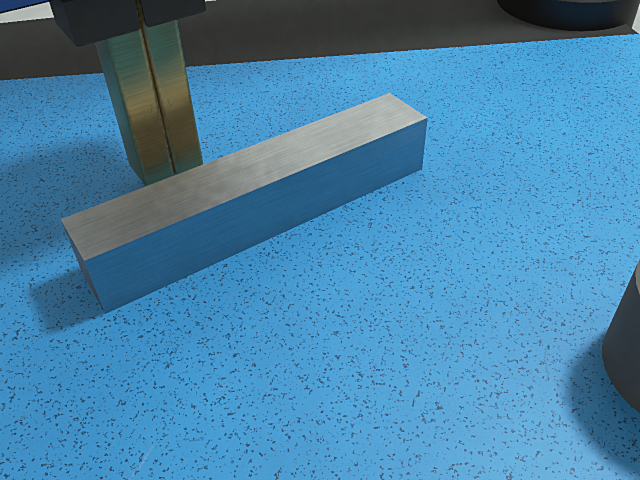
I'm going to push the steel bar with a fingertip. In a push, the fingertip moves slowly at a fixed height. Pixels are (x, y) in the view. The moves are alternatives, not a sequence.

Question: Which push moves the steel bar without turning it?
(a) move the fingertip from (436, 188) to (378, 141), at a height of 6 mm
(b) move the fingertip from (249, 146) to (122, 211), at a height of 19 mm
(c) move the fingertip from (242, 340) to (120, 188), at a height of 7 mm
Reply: (b)
